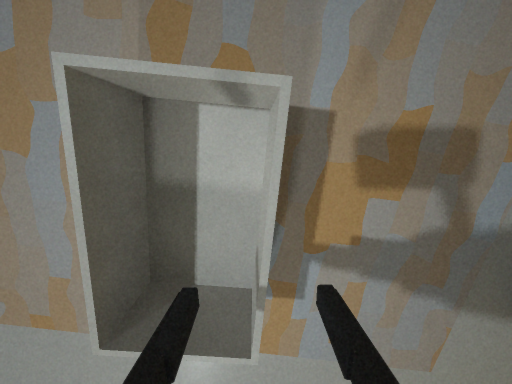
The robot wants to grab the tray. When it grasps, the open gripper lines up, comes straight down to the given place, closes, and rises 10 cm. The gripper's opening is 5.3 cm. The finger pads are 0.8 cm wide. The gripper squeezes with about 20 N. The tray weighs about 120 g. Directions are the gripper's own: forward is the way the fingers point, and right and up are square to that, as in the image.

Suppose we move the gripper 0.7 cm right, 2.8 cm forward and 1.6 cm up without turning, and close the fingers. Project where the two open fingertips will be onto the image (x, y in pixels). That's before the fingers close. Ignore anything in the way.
(221, 236) and (315, 234)

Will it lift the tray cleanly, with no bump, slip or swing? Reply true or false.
true

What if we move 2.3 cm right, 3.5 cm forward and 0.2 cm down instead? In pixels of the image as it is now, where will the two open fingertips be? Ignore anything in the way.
(251, 257) and (337, 255)

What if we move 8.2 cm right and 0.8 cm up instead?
(382, 278) and (501, 275)

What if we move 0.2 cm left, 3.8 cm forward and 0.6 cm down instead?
(211, 261) and (294, 259)

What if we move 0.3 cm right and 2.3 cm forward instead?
(215, 266) and (309, 264)
